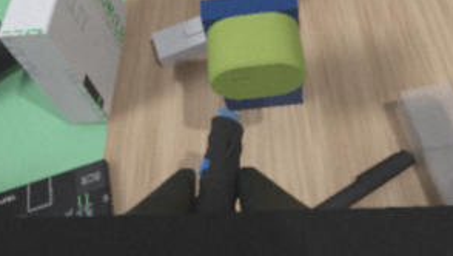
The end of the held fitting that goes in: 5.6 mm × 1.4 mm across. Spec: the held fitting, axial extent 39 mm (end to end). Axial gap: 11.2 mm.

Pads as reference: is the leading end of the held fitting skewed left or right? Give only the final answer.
Right

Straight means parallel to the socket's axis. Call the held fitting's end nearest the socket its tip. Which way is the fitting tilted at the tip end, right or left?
Right

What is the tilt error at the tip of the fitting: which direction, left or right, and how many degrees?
Right, 5.9°

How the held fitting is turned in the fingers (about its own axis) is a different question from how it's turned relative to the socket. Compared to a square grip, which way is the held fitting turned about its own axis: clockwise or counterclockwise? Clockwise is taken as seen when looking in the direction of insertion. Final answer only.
Clockwise

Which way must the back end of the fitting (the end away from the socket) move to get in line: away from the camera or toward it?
Away from the camera

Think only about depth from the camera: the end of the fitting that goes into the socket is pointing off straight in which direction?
Away from the camera

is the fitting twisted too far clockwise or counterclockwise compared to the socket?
clockwise

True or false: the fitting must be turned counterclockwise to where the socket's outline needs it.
True

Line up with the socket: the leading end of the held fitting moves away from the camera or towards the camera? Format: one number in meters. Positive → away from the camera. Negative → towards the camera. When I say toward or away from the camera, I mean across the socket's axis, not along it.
+0.0036

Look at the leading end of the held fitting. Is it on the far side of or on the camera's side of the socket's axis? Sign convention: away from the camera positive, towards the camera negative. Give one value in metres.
-0.0036
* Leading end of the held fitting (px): (229, 112)
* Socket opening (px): (242, 80)
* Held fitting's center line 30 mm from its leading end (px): (217, 193)
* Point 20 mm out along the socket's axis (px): (249, 150)
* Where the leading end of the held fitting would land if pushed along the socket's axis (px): (226, 74)
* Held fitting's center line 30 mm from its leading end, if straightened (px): (238, 241)
